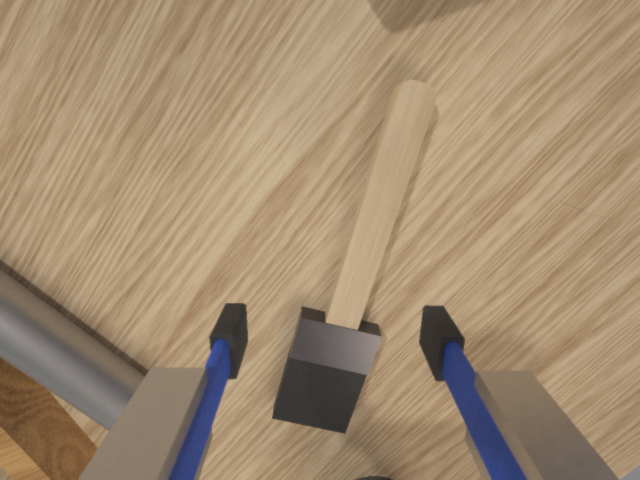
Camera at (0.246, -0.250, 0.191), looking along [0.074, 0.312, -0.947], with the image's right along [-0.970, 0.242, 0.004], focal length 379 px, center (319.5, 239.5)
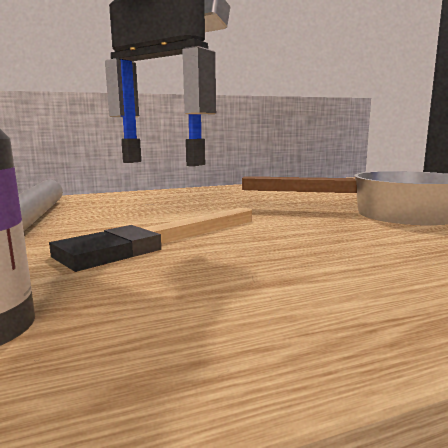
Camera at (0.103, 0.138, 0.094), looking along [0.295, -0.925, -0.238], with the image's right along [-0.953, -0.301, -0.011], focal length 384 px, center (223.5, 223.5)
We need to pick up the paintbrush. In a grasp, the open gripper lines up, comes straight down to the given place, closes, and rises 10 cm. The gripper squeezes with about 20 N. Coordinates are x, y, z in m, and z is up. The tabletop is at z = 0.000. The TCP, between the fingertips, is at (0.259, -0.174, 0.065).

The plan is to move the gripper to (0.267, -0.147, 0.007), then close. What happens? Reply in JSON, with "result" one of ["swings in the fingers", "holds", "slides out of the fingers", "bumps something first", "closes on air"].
{"result": "holds"}
